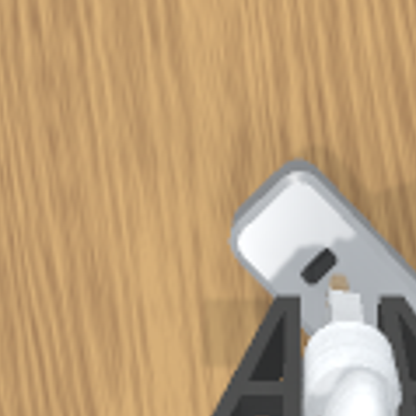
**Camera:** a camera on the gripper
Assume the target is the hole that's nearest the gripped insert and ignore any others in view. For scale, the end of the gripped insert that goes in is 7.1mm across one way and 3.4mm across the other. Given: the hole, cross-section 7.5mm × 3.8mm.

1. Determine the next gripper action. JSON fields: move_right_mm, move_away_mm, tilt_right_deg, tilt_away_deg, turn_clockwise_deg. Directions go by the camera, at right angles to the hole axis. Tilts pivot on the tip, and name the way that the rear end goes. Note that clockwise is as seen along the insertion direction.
{"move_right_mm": -2.4, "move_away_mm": -4.3, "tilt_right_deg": 2, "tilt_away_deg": -6, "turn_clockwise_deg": 36}
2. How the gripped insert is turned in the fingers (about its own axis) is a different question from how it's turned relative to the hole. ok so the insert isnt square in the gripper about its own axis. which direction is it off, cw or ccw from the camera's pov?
cw
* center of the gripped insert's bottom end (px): [336, 292]
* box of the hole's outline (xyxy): [301, 249, 337, 285]
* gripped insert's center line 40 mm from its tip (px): [349, 405]
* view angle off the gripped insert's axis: 23 degrees
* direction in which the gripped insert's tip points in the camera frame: [0.00, -0.08, 1.00]
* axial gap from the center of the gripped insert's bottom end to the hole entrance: 2.9 mm
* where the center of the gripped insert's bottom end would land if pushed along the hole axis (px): [335, 287]
